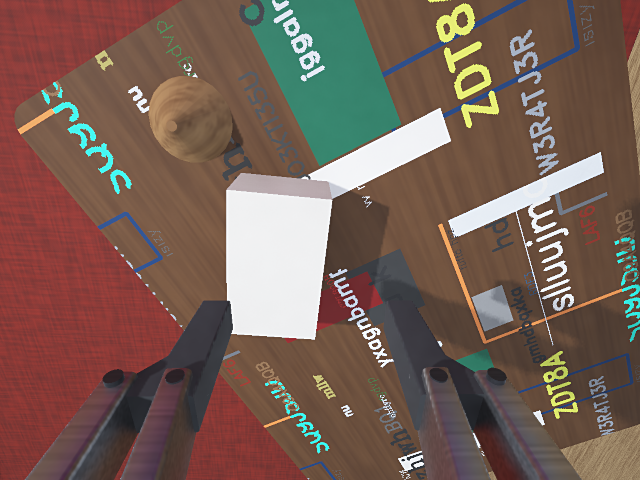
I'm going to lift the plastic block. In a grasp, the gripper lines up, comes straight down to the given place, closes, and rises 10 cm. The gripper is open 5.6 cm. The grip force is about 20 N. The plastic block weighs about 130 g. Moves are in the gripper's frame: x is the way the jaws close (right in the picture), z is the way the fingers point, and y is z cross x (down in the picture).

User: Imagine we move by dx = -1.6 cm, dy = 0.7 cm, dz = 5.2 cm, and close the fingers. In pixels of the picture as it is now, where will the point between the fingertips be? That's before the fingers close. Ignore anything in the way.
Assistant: [277, 265]

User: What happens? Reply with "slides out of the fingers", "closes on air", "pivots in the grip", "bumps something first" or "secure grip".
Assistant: secure grip
